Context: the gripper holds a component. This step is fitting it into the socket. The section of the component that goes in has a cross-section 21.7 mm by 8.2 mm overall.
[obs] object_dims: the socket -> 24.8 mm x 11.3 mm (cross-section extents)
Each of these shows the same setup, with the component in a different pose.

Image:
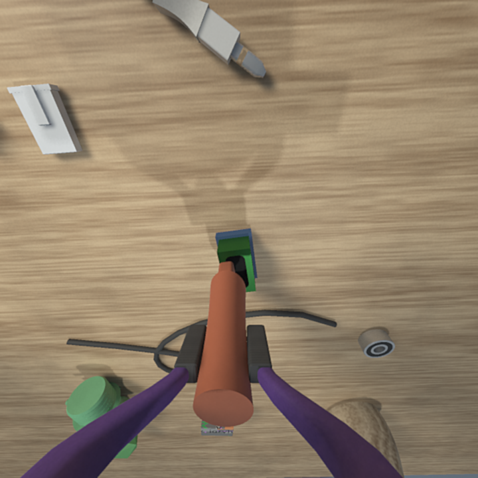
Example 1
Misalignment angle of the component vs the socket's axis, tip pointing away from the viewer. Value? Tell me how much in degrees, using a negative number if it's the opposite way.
0
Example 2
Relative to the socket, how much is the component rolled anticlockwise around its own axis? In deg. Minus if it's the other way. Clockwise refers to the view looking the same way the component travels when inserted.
0
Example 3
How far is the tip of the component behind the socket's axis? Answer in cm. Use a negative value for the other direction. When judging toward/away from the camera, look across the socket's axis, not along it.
0.23
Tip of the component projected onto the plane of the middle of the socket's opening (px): [228, 275]
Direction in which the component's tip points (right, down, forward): [-0.02, -0.50, 0.87]

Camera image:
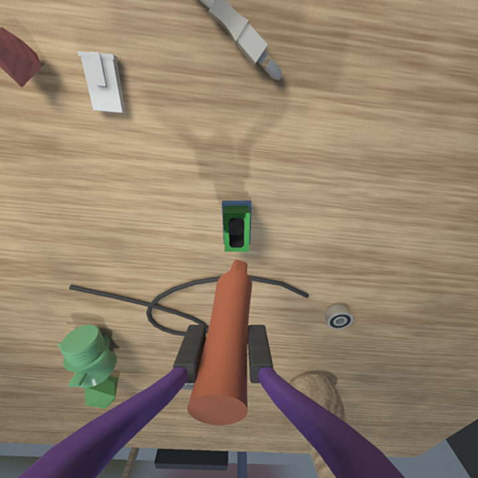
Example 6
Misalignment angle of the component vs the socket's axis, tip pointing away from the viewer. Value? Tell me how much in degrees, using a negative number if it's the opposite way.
-3
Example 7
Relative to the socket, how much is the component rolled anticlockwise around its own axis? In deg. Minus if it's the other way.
-18
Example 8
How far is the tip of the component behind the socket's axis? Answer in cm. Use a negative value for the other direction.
0.66
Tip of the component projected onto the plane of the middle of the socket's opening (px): [236, 241]
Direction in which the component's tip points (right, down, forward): [0.08, -0.54, 0.84]

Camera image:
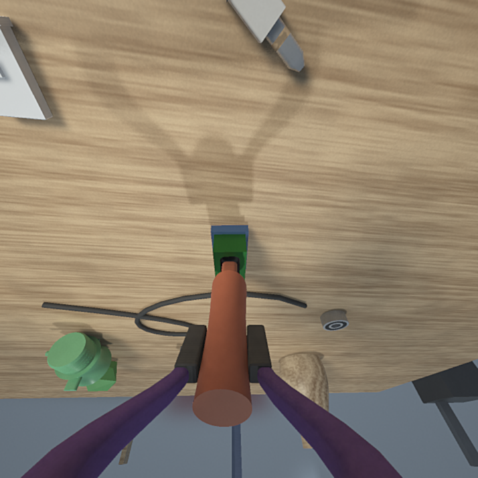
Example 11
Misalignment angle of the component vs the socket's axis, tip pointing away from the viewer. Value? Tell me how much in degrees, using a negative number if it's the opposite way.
14
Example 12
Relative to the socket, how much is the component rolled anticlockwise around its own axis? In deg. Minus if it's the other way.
1
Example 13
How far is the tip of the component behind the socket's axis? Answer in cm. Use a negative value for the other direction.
0.19
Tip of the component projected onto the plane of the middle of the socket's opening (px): [230, 272]
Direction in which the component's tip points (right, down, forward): [0.00, -0.50, 0.87]
